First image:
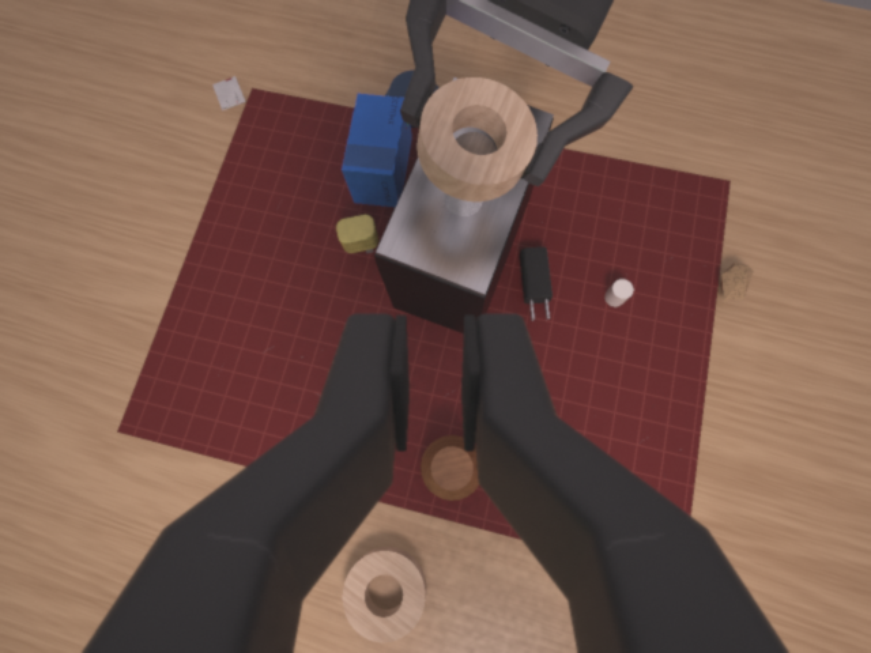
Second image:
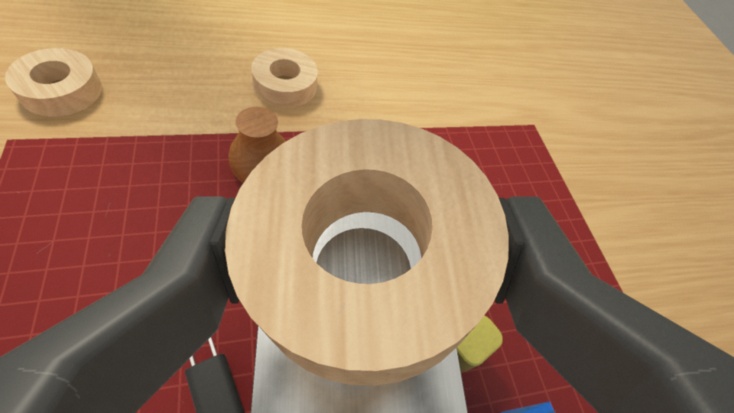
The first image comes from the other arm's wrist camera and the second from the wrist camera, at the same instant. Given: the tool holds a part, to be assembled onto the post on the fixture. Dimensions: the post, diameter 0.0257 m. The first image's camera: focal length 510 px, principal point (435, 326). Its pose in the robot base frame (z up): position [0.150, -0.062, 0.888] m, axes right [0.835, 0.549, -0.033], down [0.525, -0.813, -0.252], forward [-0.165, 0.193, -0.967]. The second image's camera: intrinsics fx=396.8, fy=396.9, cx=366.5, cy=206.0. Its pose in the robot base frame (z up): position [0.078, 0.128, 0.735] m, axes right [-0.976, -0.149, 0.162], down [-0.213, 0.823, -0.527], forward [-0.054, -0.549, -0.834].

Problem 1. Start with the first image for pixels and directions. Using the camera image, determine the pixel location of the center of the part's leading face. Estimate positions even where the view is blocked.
(472, 150)

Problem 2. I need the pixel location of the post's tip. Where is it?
(473, 152)

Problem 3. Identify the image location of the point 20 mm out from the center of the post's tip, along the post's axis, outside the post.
(478, 131)

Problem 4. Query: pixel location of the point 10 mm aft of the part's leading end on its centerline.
(475, 140)

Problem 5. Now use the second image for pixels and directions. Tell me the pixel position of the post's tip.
(363, 270)

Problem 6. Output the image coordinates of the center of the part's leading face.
(367, 259)

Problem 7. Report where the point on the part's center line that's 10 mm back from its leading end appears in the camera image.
(367, 242)

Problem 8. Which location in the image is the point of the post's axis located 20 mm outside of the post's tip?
(369, 235)

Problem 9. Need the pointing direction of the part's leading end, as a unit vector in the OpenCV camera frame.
[0.00, 0.52, 0.85]

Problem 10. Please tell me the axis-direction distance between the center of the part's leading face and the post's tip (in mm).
3.6

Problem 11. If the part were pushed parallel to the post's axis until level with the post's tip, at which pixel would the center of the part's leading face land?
(366, 264)

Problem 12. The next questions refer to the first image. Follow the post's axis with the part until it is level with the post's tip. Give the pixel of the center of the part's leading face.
(471, 154)

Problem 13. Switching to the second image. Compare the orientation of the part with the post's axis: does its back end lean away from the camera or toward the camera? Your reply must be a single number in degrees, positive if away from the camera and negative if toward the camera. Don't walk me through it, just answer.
-1

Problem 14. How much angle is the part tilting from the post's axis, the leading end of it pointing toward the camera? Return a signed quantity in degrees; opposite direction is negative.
-1

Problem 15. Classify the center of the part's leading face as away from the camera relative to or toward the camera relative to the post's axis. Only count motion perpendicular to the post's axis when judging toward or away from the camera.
away

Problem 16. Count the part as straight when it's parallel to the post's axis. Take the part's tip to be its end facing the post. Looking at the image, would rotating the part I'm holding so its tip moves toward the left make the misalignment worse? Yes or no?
No

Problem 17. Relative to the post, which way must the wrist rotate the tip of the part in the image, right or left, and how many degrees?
Left, 4 degrees
